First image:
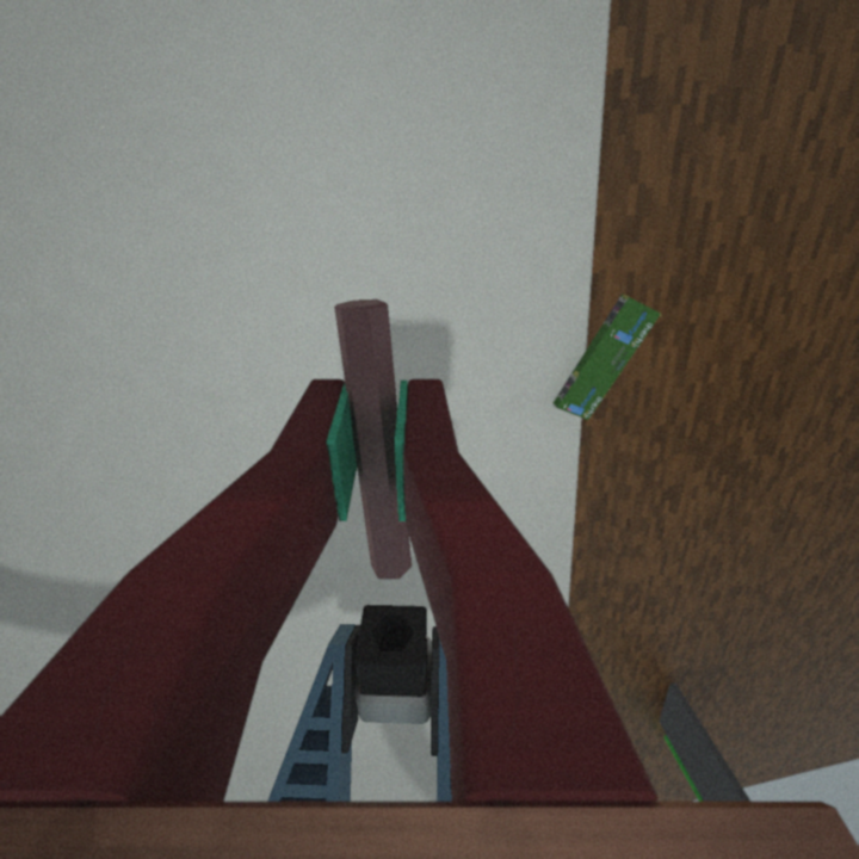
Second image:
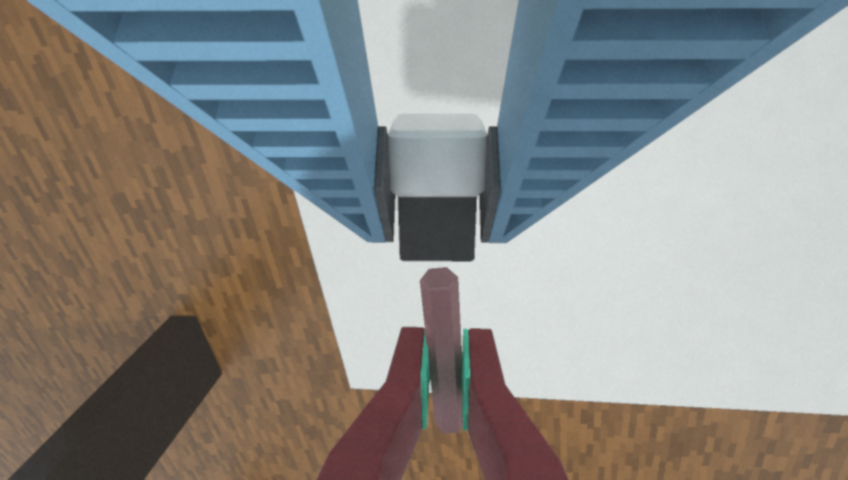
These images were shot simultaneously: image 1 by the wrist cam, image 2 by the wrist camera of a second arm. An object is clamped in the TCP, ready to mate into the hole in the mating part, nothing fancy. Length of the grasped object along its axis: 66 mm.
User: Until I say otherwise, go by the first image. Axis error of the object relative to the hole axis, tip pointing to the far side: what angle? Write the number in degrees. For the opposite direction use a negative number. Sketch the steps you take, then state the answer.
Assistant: If it were straight, the object would be seen about 37° from end-on
It's seen about 47° from end-on
Its tail end leans 47 - 37 = 10° to the far side, so its tip points to the near side
=> -10

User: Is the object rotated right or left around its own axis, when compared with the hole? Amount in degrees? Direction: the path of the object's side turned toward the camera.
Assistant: Left, 4°

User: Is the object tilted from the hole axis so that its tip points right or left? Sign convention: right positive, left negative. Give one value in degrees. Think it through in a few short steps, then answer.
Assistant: Tip at (391, 567)
50 mm back along its center line: (369, 381)
If it were straight, that would be at (380, 400)
The difference has a component of 9.4 px left
At about 5.07 px/mm, that's 9.4 / 5.07 = 1.9 mm
Its tail end leans asin(1.9 / 50) = 2° that way, so its tip points right
=> 2

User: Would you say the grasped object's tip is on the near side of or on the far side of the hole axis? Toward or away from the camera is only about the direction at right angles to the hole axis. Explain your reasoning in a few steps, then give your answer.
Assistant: The first image: tip at (391, 567), hole at (392, 632)
The second image: tip at (438, 277), hole at (437, 246)
Let g be the gap along the axis, d the offset away from the first image's camera, and s the offset to the right in the first image
s ≈ 0.9 mm
In the first image it looks 15.0 mm out along the axis: 0.49 g + 0.87 d - 0.01 s = 15.0
In the second image it looks 8.2 mm out along the axis: 0.89 g - 0.44 d - 0.07 s = 8.2
Solving: g = 13.9 mm, d = 9.4 mm
=> Far side

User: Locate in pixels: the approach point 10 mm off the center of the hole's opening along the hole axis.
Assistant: (390, 610)

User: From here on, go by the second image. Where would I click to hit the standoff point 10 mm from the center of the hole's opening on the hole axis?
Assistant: (436, 282)

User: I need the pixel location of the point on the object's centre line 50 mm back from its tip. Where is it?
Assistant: (447, 393)

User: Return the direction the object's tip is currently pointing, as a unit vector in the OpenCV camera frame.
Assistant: [-0.07, -0.81, -0.58]

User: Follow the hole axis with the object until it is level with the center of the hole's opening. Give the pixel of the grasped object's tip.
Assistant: (439, 230)

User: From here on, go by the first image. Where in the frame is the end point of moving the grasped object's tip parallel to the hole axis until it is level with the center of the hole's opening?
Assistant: (393, 599)

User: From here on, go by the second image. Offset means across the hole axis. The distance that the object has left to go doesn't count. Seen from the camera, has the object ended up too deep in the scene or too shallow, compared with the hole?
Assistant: Too deep

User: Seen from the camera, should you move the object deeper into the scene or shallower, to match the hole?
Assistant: Shallower
